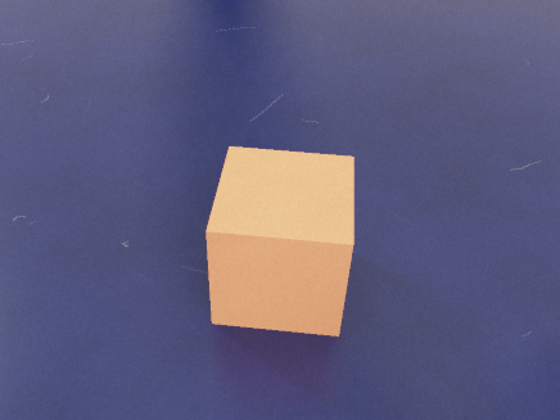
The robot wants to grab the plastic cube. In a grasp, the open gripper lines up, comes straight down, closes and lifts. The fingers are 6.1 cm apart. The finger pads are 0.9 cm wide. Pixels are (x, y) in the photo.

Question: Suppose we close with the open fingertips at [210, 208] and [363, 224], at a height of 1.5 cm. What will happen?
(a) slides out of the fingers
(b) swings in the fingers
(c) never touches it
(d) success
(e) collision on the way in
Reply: d
